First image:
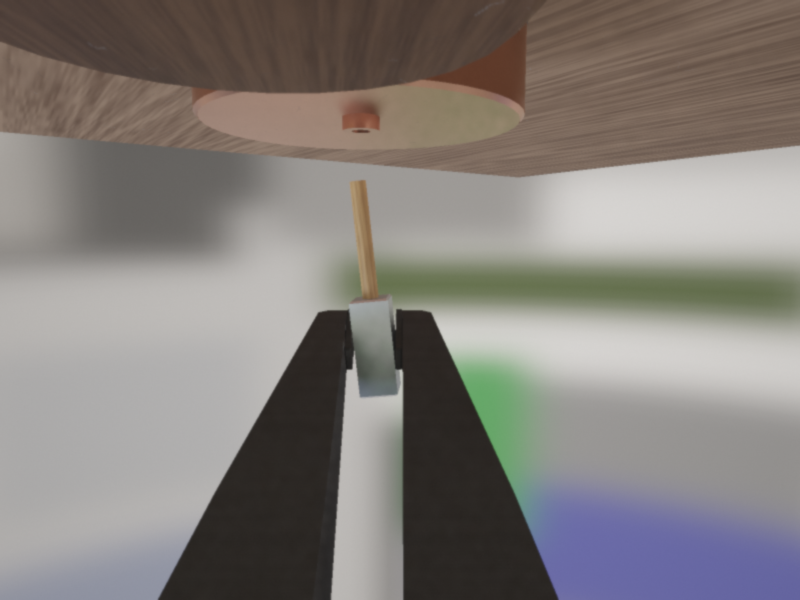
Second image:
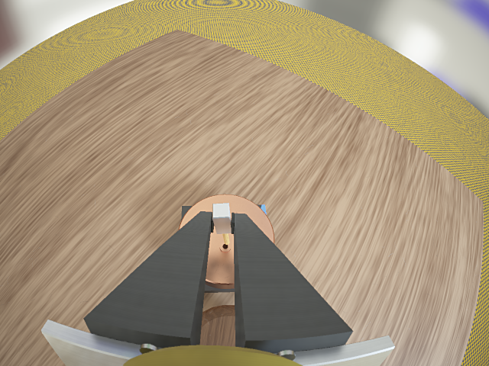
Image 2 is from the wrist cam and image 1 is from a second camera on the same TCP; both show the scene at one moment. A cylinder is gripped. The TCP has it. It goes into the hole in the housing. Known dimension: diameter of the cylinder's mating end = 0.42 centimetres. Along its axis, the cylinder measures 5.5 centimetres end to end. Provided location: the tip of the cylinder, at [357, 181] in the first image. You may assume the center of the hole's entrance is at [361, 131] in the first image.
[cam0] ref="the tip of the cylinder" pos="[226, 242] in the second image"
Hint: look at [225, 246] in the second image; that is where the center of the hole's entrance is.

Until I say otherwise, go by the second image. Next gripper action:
Tilt the cylinder's tail end 6 deg right, pivoting on its leading end. Shift the cylinder 1.0 mm left. Then slide it straight in.
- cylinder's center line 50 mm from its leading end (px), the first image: [379, 373]
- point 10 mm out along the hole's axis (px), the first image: [361, 172]
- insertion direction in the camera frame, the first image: [0.00, -0.99, -0.11]
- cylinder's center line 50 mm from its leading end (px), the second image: [221, 214]
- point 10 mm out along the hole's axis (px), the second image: [225, 242]
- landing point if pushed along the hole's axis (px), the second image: [226, 246]
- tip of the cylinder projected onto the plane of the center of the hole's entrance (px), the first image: [357, 131]
